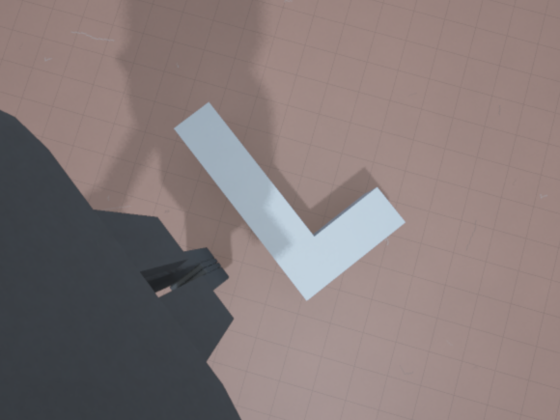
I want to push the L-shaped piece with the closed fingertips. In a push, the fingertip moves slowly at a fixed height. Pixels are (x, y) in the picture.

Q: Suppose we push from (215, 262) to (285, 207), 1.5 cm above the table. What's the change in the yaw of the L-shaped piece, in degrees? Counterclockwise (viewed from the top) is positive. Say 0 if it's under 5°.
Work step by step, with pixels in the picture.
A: In the picture, it goes mostly right.
The center of mass is at (284, 209).
The push's line passes through the center of mass.
Pushing right, through the center of mass, slides it with almost no turn.
Answer: 0
